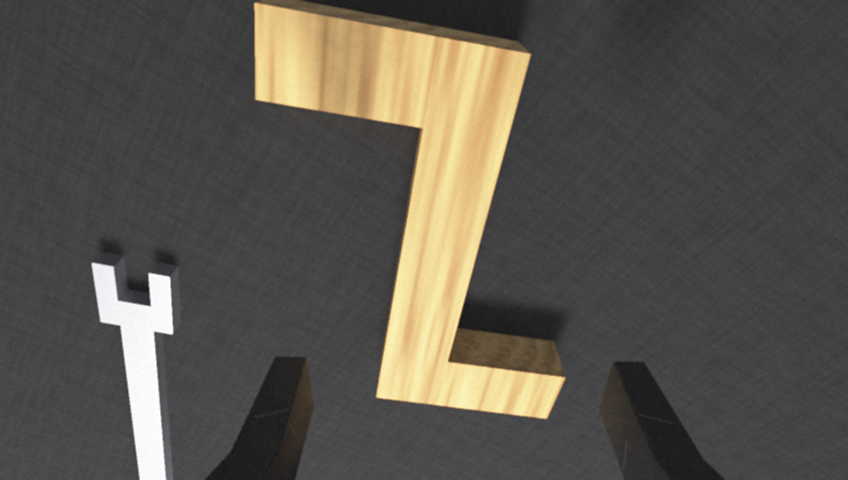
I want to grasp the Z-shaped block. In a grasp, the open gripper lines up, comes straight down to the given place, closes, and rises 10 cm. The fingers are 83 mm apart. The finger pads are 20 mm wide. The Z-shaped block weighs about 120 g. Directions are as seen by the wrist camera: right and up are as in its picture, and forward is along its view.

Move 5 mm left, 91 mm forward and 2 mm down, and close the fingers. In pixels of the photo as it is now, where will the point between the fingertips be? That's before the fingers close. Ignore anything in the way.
(433, 331)

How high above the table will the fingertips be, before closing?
11 mm

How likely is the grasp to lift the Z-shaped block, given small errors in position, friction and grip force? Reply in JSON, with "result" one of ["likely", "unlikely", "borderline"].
{"result": "likely"}
